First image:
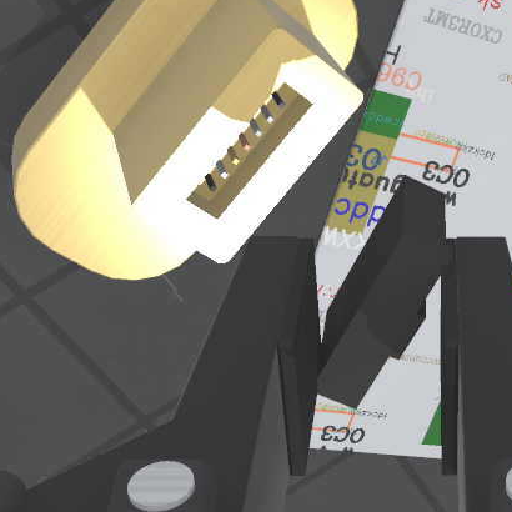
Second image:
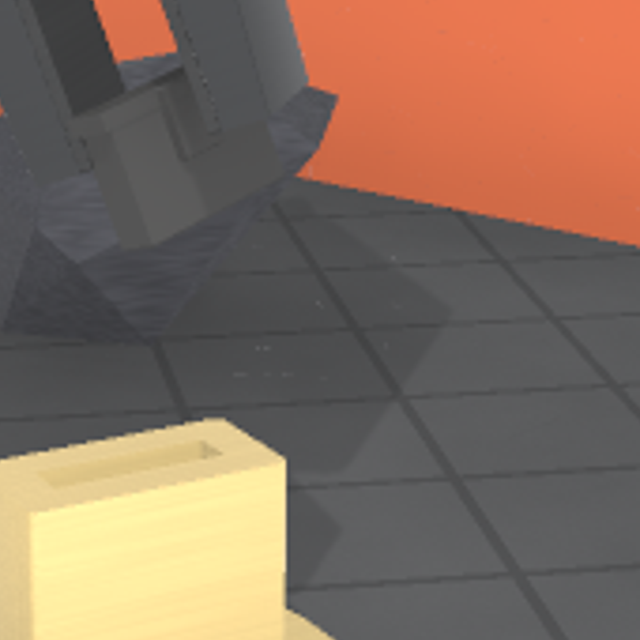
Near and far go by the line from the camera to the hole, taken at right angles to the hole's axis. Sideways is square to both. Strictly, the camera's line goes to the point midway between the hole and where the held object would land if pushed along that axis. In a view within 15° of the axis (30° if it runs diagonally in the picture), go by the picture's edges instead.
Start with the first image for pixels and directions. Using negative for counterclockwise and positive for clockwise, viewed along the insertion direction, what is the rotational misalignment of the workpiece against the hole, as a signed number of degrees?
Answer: -16°
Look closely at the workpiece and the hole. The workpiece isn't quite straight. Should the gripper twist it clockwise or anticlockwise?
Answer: clockwise
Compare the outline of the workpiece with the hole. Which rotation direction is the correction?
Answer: Clockwise
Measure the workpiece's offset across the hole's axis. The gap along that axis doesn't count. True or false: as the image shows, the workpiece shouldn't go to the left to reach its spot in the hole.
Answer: False
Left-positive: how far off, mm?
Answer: -8.1 mm
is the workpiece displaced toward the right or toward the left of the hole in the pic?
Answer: toward the right
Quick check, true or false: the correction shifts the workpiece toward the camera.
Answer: True
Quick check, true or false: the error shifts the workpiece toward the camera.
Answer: False
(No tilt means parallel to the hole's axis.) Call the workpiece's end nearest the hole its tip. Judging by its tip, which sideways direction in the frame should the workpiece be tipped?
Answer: Left
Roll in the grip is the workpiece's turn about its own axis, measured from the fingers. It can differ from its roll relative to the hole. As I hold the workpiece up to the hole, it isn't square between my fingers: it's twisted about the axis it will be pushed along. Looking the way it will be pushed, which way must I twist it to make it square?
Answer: Counterclockwise
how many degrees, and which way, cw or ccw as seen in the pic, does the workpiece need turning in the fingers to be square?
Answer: 28° ccw
